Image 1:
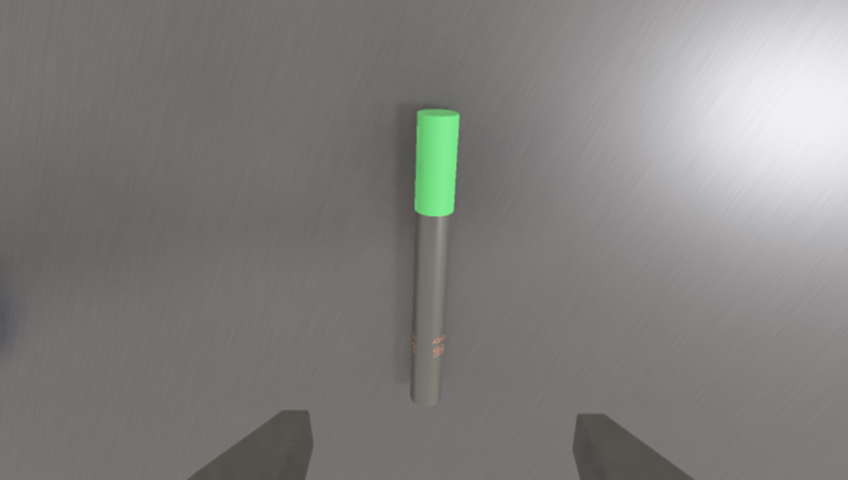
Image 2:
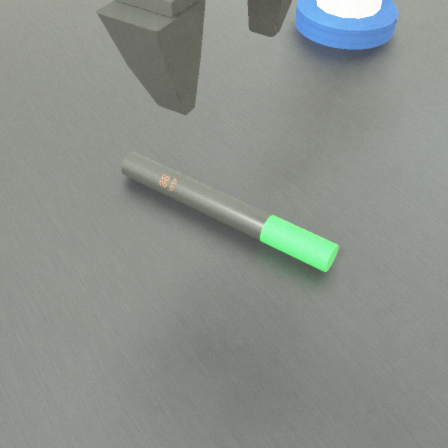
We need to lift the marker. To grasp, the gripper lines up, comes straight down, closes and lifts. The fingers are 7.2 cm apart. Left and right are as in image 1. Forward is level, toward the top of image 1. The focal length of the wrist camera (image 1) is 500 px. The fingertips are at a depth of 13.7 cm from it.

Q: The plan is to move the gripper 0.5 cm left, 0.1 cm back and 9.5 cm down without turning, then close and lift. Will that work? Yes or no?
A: Yes

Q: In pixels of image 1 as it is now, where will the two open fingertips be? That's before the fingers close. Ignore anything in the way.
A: (351, 271) and (512, 272)

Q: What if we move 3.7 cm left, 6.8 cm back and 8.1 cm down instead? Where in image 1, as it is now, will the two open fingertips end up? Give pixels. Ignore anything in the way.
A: (289, 407) and (438, 409)

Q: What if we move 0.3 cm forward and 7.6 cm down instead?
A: (354, 283) and (530, 284)

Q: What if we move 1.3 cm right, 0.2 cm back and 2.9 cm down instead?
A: (370, 367) and (591, 369)

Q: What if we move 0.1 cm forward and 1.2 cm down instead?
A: (321, 395) and (564, 398)
